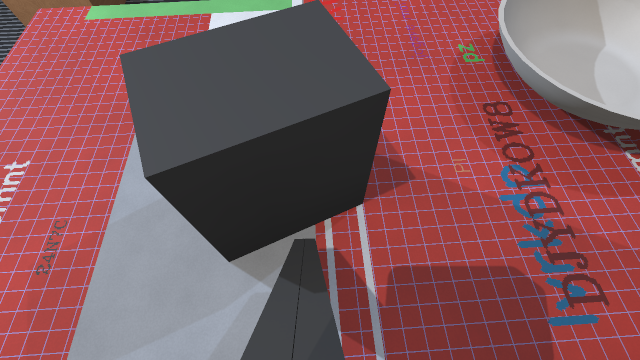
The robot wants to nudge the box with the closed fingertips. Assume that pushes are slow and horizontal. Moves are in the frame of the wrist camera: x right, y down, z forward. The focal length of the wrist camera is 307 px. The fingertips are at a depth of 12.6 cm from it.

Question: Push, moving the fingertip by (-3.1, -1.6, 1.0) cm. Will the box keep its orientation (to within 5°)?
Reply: No.

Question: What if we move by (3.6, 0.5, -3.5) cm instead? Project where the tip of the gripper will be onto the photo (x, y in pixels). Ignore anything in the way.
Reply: (421, 297)

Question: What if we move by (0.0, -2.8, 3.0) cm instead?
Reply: (308, 184)

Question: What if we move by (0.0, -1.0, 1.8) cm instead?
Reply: (307, 222)
